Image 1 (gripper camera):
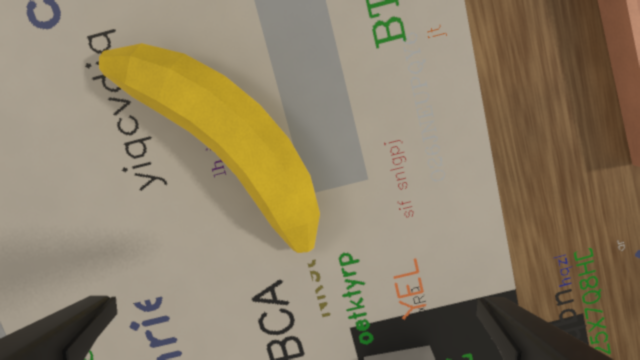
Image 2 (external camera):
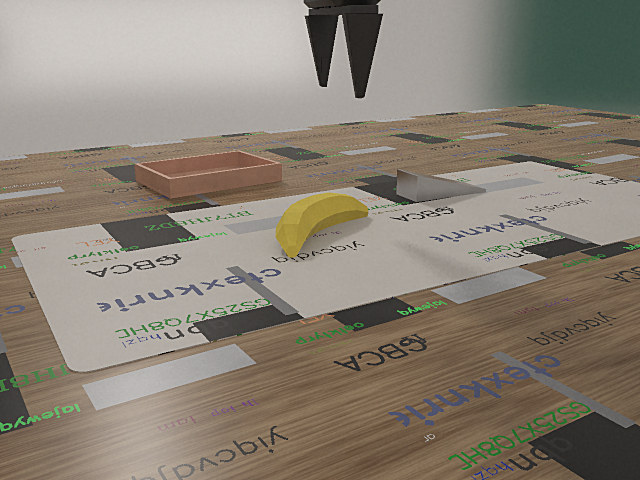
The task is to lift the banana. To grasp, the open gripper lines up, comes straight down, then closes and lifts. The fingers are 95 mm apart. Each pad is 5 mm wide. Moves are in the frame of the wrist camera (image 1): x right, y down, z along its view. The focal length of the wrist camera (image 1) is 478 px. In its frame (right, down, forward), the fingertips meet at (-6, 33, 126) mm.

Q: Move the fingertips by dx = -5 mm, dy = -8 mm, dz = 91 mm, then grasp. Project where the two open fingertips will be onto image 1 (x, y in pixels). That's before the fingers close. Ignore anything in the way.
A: (191, 234) and (400, 235)

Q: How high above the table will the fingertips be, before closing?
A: 18 mm

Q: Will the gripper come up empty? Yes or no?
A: Yes

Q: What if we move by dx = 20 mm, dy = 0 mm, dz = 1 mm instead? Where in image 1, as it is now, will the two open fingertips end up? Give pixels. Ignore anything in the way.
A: (196, 303) and (551, 304)

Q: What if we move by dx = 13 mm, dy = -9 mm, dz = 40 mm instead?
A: (204, 247) and (476, 248)

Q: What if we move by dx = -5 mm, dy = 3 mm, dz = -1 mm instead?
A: (95, 318) and (458, 319)
